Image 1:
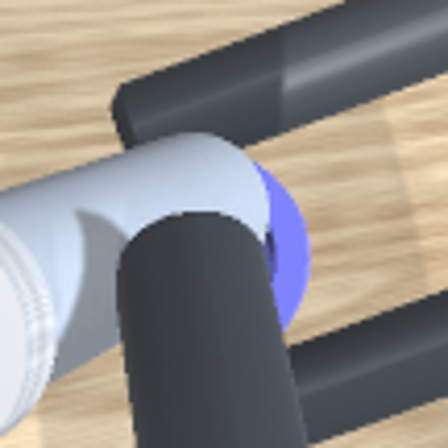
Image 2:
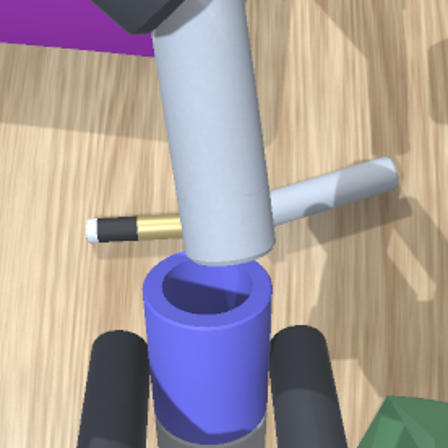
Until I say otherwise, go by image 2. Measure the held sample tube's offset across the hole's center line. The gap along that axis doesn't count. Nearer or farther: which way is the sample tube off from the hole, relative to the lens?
Nearer

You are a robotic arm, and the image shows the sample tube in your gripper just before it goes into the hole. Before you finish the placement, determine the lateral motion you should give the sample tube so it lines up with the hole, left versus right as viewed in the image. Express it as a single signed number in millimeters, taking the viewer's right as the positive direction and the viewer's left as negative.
-4 mm

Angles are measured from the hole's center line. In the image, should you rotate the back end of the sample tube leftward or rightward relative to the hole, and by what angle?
Rightward, 7°

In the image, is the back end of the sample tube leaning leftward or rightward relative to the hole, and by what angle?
Leftward, 7°

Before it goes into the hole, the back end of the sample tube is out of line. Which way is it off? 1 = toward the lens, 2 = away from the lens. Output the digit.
2

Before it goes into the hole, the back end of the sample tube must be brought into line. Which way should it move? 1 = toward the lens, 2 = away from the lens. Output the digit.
1

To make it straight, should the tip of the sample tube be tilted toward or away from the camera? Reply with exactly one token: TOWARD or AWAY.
AWAY
